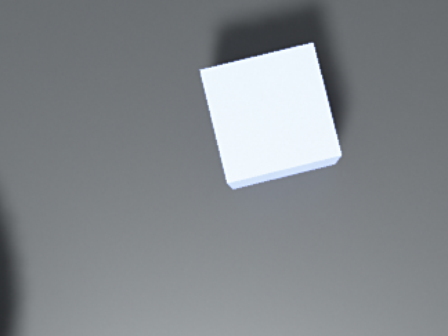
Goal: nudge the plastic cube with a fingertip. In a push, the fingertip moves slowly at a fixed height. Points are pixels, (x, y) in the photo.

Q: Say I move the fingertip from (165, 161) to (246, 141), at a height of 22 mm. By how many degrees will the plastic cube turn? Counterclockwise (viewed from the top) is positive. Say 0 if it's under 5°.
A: 15
